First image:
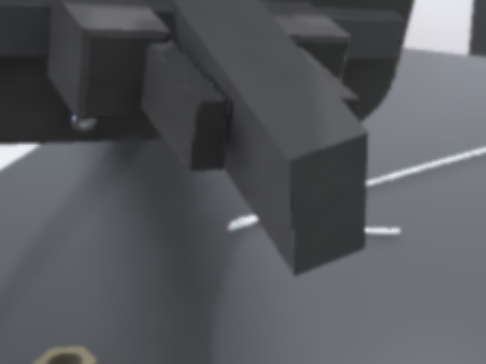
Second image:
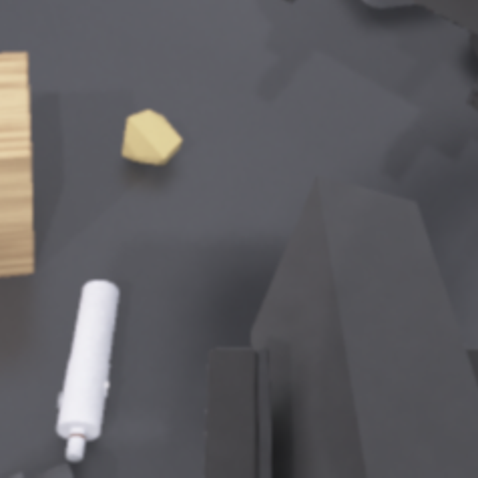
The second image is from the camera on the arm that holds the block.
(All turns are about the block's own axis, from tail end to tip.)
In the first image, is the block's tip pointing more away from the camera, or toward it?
Toward
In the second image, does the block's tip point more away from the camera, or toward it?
Away
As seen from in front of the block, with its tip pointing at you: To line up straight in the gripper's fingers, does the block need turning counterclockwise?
No
